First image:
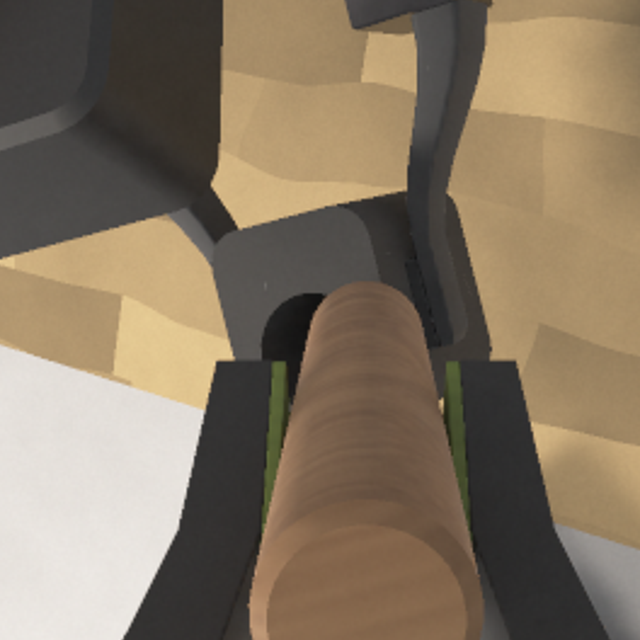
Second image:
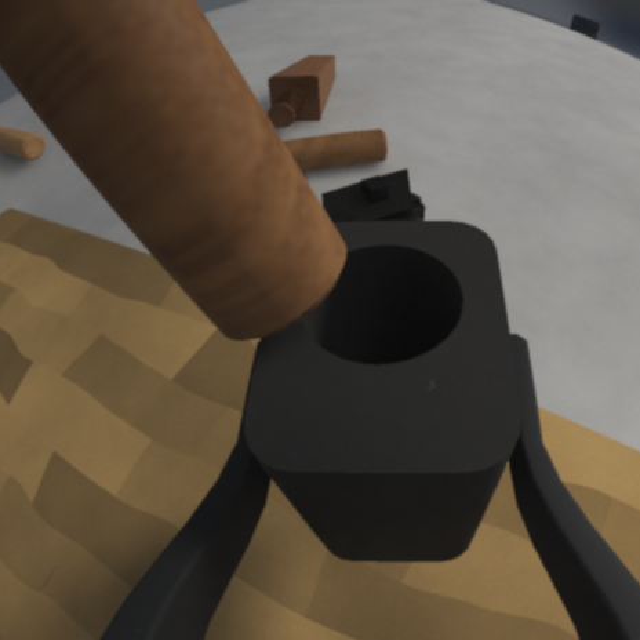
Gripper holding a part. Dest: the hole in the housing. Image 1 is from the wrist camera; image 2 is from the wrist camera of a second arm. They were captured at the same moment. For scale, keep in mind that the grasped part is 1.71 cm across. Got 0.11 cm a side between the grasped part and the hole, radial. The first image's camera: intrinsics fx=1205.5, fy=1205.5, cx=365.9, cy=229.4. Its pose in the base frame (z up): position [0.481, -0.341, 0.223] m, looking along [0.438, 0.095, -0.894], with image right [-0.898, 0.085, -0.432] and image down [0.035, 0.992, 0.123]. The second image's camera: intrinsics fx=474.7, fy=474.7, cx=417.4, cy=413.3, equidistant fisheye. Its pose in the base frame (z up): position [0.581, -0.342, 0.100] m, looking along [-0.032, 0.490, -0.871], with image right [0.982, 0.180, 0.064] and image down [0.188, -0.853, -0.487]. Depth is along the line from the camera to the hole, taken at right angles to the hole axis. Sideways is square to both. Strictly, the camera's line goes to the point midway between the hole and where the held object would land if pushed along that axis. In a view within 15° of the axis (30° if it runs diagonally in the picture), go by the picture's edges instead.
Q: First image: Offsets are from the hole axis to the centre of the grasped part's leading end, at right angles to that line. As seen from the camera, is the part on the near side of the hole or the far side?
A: near
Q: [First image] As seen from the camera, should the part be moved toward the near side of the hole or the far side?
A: far
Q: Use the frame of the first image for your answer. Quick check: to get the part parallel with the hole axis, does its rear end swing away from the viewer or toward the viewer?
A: Away
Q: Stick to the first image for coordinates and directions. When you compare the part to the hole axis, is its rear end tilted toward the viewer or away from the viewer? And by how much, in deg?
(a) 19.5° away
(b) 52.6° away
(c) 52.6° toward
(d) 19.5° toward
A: d
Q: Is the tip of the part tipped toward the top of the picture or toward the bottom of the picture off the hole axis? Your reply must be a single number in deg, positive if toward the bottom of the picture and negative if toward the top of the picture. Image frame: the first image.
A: -10.8
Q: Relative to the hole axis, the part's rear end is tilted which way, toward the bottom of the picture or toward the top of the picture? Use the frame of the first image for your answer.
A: Down
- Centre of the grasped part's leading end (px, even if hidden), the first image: (366, 335)
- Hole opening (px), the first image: (315, 353)
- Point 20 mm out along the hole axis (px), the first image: (257, 380)
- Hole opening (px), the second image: (381, 297)
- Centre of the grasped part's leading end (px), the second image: (285, 291)
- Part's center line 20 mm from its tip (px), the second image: (182, 150)
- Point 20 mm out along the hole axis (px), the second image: (369, 150)
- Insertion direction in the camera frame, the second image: [0.00, 0.48, 0.88]
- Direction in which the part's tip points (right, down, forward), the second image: [0.36, 0.54, 0.76]
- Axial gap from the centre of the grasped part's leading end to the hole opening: 3.3 mm
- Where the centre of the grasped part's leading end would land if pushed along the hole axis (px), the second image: (291, 309)
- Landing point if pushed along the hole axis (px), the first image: (374, 331)
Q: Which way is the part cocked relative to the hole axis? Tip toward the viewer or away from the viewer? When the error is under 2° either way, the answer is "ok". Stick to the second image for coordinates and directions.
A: Toward
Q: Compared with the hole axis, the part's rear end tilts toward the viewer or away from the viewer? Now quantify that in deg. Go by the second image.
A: 12.1° away
